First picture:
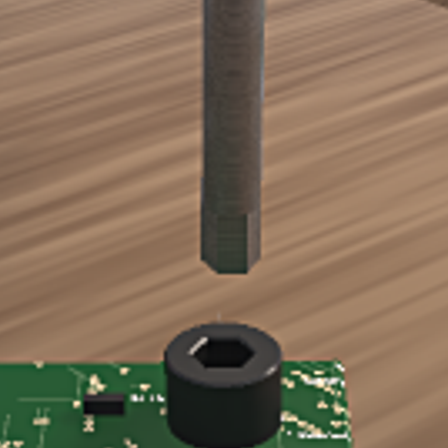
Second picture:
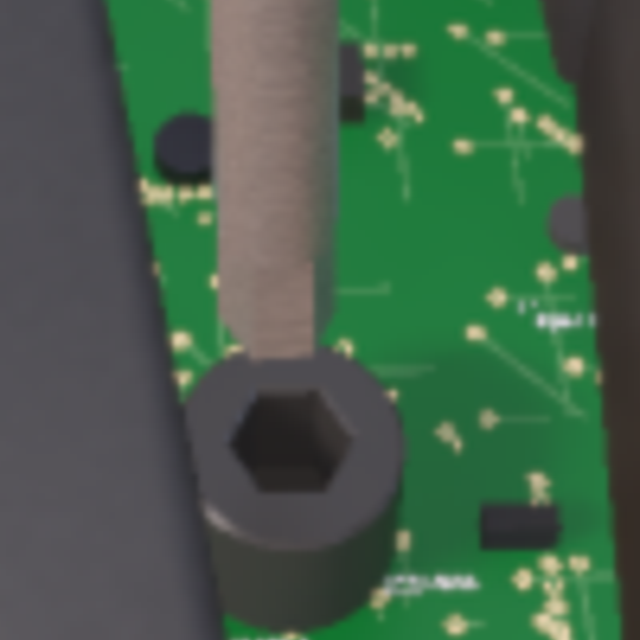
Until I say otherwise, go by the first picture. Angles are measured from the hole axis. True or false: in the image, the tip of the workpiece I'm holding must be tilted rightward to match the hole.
True
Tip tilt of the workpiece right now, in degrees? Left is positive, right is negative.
+1.5°
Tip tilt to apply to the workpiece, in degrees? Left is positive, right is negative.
-1.5°
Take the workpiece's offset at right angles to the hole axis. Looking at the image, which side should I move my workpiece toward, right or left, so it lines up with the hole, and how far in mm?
Left, 1.3 mm
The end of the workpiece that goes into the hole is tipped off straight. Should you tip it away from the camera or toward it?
toward
